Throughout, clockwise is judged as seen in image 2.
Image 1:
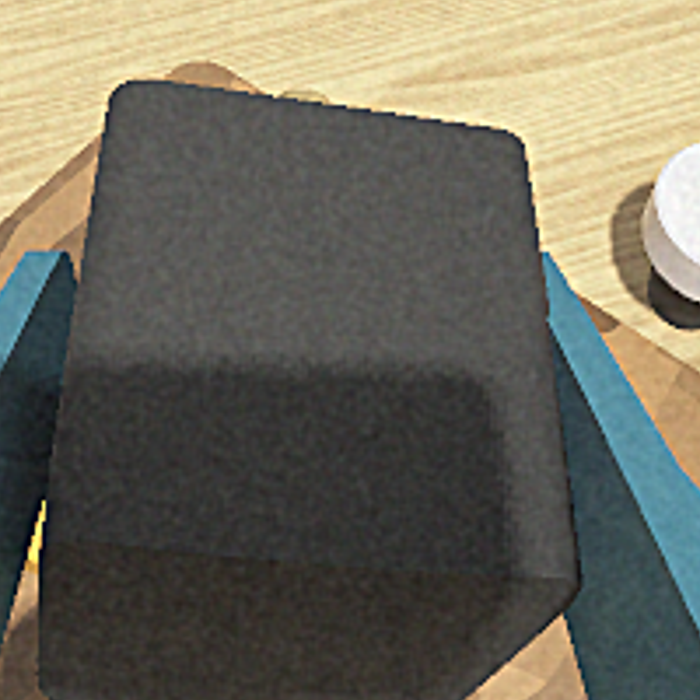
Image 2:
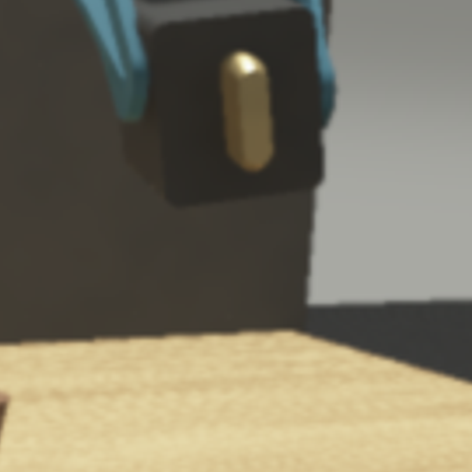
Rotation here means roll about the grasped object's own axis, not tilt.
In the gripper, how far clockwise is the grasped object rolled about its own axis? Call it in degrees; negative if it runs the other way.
-10
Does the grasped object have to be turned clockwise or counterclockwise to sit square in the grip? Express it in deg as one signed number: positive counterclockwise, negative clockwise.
-10
